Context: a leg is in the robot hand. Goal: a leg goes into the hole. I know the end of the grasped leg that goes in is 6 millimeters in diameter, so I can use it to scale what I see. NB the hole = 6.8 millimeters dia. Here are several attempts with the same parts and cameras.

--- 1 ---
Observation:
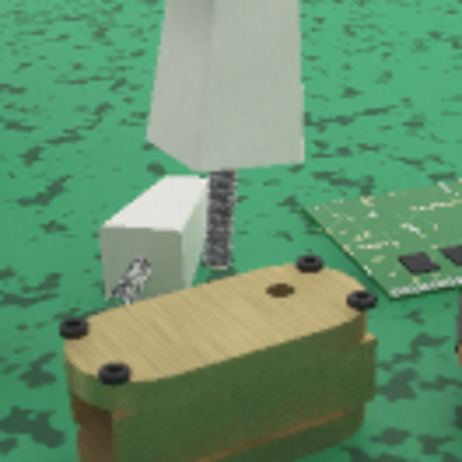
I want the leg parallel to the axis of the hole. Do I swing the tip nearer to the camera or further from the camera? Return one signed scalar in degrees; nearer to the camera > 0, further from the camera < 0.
-4
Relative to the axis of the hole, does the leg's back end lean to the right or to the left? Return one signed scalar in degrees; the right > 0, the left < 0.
6
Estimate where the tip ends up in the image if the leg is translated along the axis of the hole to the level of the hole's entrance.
[220, 339]

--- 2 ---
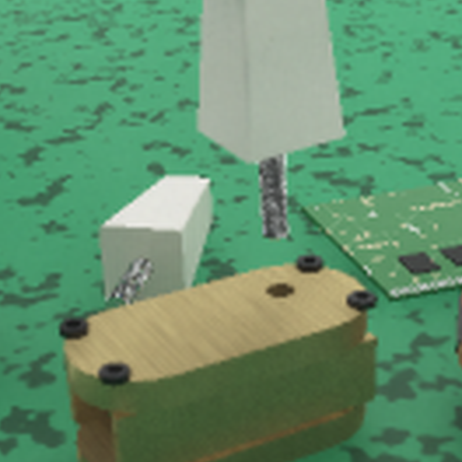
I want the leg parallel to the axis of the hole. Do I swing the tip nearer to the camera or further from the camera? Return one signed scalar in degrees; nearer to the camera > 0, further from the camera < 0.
2
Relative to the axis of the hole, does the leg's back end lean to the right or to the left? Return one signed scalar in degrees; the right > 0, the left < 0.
-2
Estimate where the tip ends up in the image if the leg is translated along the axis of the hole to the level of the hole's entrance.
[276, 287]

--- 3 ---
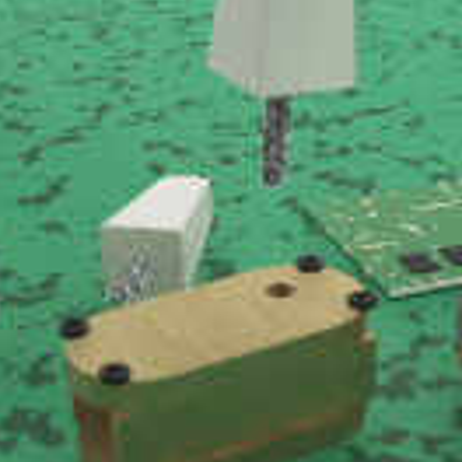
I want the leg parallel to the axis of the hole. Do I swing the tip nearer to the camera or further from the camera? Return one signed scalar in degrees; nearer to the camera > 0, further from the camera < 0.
0
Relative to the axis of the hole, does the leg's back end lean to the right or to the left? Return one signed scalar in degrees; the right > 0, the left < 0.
5
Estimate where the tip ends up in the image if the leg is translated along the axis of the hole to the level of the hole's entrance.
[273, 284]
